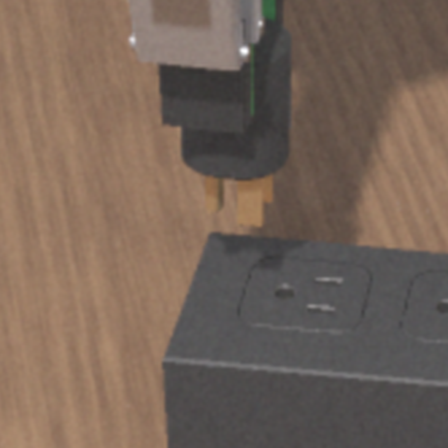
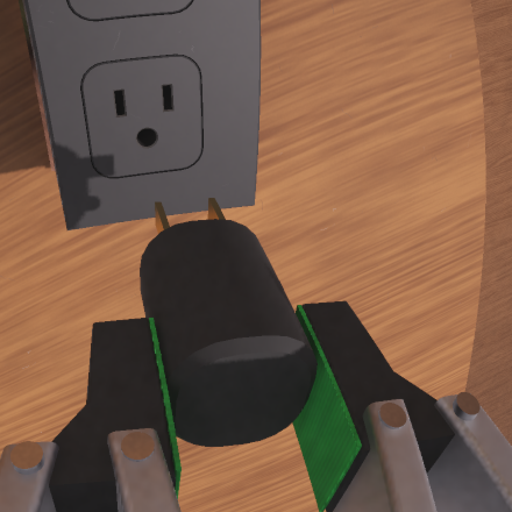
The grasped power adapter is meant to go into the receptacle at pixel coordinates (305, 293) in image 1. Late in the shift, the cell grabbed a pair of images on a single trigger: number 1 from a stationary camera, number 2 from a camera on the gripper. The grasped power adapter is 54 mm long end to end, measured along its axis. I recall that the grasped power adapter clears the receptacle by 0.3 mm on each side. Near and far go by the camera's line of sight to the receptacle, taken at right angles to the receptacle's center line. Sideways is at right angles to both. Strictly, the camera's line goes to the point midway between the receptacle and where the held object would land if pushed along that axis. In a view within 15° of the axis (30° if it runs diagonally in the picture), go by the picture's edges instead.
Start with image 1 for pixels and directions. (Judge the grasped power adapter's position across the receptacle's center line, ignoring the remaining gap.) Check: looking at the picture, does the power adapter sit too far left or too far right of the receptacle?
Too far left
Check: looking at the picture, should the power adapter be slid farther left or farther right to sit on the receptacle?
Farther right
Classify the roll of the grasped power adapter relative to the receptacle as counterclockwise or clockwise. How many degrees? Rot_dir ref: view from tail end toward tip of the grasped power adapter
clockwise, 1°
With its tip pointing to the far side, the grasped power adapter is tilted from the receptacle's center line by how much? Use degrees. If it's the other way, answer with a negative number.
-4
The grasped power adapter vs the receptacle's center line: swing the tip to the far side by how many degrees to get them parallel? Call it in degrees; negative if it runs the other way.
+4
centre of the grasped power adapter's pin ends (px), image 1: (236, 210)
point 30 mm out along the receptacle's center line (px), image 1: (304, 206)
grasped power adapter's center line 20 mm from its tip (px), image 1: (236, 146)
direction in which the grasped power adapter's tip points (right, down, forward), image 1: [-0.11, 0.86, 0.50]
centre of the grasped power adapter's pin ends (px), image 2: (184, 228)
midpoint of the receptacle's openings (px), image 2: (145, 118)
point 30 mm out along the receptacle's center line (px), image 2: (176, 166)
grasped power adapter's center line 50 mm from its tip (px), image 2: (238, 387)
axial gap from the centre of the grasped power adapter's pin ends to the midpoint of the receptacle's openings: 28.0 mm
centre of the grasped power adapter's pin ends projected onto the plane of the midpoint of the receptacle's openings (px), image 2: (157, 176)
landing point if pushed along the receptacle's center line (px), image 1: (239, 292)
